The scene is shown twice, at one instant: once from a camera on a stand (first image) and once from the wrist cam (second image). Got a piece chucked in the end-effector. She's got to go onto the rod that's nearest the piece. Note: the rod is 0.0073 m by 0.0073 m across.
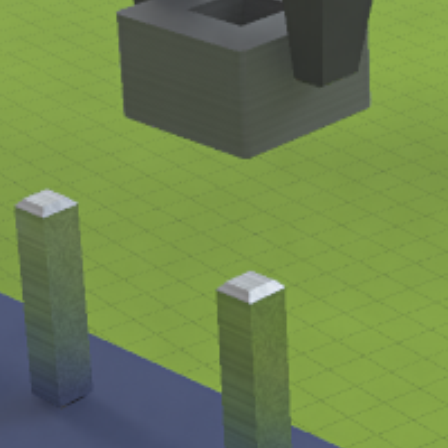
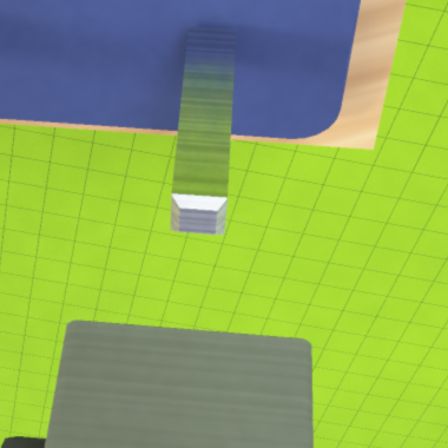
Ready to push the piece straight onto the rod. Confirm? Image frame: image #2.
Yes. It's lined up and straight, so slide it straight on.
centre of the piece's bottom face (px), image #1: (247, 112)
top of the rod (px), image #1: (250, 280)
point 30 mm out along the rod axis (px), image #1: (240, 91)
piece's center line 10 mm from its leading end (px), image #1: (244, 46)
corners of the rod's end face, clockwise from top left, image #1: (227, 281), (250, 270), (273, 280), (249, 291)
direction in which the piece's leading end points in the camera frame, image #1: [0.03, 0.91, 0.40]
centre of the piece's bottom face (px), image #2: (184, 394)
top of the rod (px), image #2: (197, 221)
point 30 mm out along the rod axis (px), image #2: (181, 426)
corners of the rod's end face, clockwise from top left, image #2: (179, 207), (217, 210), (215, 234), (178, 231)
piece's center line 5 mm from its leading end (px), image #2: (181, 434)
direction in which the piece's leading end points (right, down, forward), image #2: [0.09, -0.70, 0.71]
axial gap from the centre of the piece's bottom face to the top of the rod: 26.6 mm
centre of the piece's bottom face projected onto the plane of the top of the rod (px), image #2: (198, 216)
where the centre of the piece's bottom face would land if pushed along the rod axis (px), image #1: (255, 278)
